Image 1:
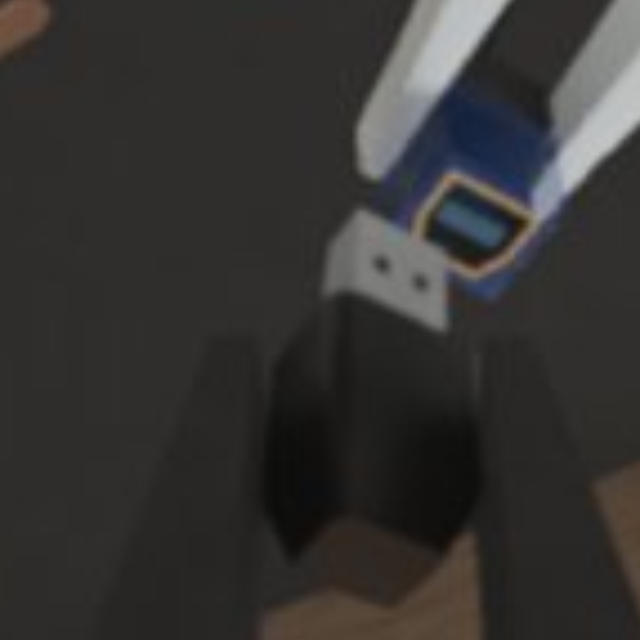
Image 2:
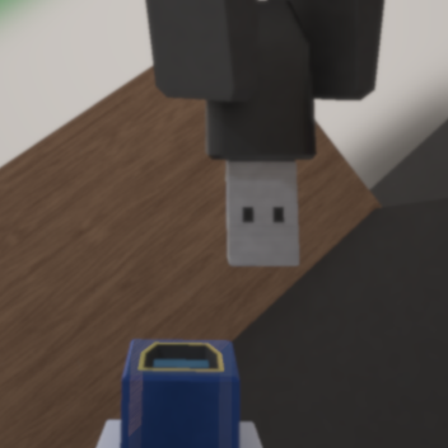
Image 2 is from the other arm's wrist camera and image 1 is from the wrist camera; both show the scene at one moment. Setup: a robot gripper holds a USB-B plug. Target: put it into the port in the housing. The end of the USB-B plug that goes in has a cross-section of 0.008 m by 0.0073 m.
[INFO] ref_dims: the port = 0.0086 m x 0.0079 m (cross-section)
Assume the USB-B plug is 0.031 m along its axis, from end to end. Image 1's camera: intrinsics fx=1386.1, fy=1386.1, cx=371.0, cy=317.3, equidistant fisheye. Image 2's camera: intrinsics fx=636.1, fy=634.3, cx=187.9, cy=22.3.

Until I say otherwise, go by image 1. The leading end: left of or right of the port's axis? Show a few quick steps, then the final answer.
Leading end at [378, 258], port at [470, 229]
Gap along the axis ≈ 11.0 mm
Pushed straight in, it lands at [381, 181]
Its miss has a component of 88.7 px left
Scale that way ≈ 11.35 px/mm
Offset = 88.7 / 11.35 = 7.8 mm
=> Left

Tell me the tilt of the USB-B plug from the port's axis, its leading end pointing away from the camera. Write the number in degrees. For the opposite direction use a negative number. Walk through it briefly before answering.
If it were straight, the USB-B plug would be seen about 37° from end-on
It's seen about 39° from end-on
Its rear end leans 39 - 37 = 2° away from the camera, so its leading end points towards the camera
=> -2

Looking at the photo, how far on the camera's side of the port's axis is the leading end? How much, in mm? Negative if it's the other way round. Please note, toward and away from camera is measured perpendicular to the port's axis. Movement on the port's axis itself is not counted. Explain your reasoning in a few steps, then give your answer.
Image 1: leading end at [378, 258], port at [470, 229]
Image 2: leading end at [260, 260], port at [181, 356]
Let g be the gap along the axis, d the offset away from image 1's camera, and s the offset to the right in image 1
s ≈ -7.8 mm
In image 1 it looks 2.0 mm out along the axis: 0.59 g + 0.81 d + 0.04 s = 2.0
In image 2 it looks 10.4 mm out along the axis: 0.94 g + 0.28 d - 0.18 s = 10.4
Solving: g = 11.1 mm, d = -5.3 mm
=> 5.3
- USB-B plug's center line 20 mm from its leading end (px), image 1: [372, 438]
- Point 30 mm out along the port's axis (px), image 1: [480, 472]
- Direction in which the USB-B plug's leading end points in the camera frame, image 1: [0.02, -0.66, 0.75]
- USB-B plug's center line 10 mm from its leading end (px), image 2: [259, 174]
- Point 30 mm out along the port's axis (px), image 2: [185, 100]
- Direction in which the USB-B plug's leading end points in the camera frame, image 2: [0.00, 0.99, -0.17]
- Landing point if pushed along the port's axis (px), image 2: [261, 357]

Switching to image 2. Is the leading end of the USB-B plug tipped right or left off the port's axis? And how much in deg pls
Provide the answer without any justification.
1° right

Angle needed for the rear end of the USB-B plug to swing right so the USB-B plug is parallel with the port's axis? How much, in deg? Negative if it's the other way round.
1
